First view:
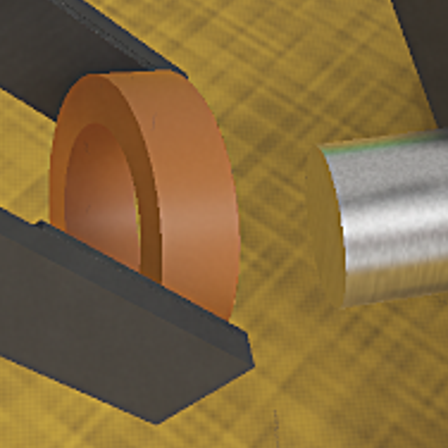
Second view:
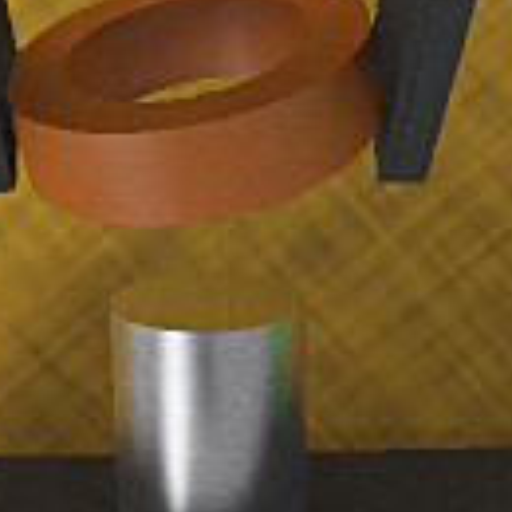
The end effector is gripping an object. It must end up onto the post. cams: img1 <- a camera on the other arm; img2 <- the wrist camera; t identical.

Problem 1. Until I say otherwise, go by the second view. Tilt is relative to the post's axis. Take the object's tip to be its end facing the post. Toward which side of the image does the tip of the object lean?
Right

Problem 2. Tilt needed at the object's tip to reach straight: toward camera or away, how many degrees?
Toward, 16°

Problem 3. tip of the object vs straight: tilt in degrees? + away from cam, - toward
+16°

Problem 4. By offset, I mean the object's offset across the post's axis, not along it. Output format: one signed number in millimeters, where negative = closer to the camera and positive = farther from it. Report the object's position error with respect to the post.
-7.3

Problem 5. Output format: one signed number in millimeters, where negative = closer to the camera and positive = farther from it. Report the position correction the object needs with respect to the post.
7.3
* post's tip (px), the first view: (324, 226)
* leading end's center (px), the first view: (174, 216)
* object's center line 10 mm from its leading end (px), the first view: (103, 223)
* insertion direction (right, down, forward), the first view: [0.98, -0.11, 0.18]
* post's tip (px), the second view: (208, 300)
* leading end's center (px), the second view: (203, 131)
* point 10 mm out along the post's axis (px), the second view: (206, 216)
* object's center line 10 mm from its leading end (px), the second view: (186, 47)
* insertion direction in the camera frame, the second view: [0.02, 0.96, 0.29]
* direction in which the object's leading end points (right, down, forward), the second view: [0.19, 0.83, 0.53]
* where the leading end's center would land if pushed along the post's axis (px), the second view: (208, 320)
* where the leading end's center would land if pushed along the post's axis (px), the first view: (329, 194)

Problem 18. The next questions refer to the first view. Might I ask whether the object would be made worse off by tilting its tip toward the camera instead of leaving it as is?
No

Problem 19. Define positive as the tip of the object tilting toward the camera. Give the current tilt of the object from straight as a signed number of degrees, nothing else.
-18
